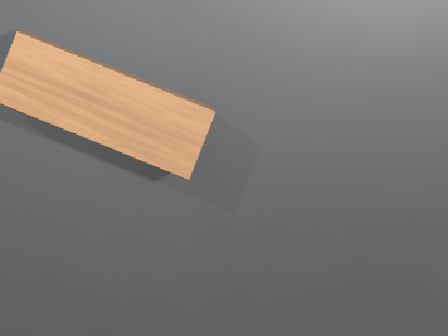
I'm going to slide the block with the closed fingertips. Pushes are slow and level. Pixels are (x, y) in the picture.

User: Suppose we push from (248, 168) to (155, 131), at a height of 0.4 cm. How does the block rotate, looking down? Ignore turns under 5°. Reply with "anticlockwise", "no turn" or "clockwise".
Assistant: no turn
